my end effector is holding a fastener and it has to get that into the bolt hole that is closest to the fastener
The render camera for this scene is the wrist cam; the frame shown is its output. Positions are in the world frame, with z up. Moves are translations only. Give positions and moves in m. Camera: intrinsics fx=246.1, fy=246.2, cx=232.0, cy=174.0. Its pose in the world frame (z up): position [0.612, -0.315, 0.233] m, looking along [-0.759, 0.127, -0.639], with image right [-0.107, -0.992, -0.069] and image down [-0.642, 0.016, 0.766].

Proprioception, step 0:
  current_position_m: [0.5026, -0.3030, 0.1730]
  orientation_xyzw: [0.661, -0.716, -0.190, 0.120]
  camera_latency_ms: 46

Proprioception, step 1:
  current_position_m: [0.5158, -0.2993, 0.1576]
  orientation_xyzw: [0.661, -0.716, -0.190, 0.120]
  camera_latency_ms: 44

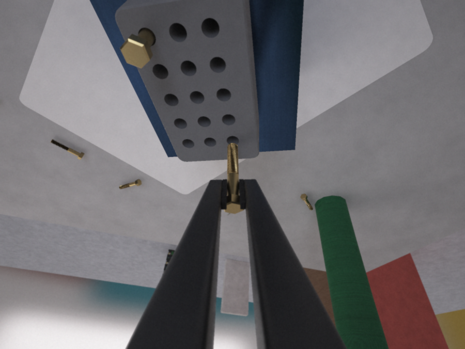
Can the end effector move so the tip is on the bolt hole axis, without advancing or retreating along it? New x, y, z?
[0.5182, -0.2995, 0.1576]
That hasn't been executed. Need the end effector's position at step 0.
[0.5026, -0.3030, 0.1730]
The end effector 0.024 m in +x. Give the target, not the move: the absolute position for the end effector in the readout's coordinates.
[0.5398, -0.2993, 0.1576]
